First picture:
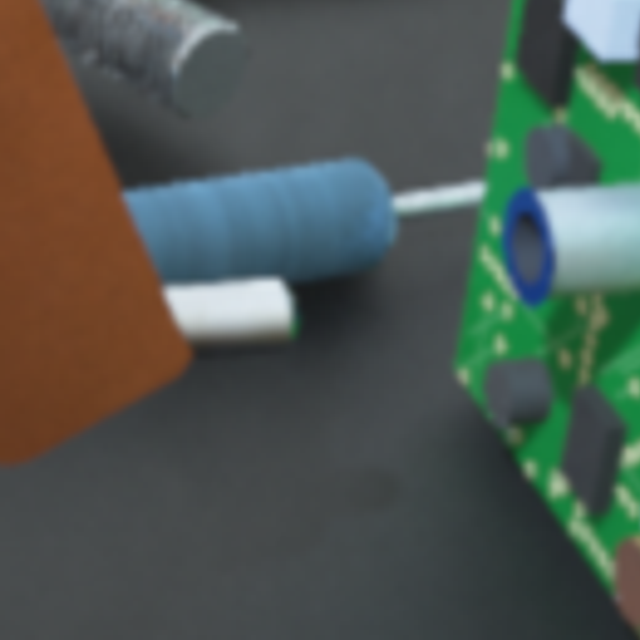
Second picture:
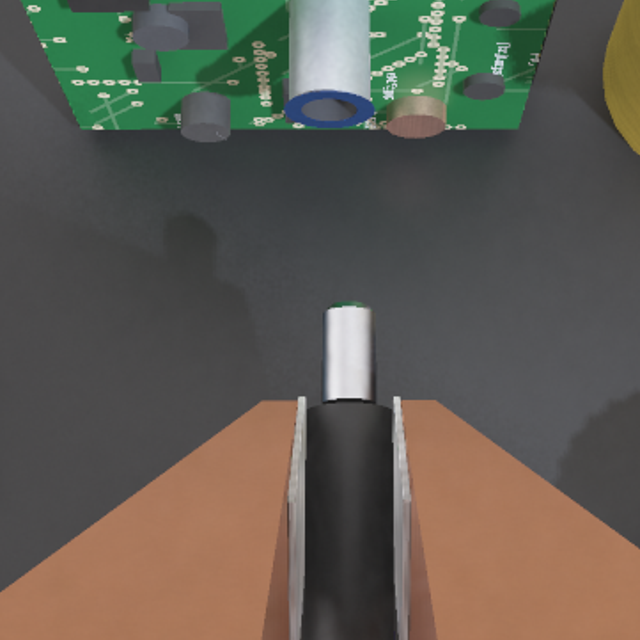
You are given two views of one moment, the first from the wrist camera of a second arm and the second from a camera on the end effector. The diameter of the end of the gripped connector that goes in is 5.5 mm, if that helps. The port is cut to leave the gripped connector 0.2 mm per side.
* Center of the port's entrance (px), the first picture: [528, 247]
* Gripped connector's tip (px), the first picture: [288, 314]
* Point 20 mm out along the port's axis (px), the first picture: [288, 268]
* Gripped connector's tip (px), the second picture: [349, 306]
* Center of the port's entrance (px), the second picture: [329, 109]
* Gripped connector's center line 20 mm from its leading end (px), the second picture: [349, 500]
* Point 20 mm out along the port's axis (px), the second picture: [328, 294]
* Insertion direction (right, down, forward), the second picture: [0.00, -0.97, 0.24]
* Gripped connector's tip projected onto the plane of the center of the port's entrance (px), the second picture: [349, 121]
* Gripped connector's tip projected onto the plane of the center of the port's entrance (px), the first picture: [533, 292]
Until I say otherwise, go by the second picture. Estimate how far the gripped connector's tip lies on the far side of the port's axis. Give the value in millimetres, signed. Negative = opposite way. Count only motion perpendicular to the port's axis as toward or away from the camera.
2.9
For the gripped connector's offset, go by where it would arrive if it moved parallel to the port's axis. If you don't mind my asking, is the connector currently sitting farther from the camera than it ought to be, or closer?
farther
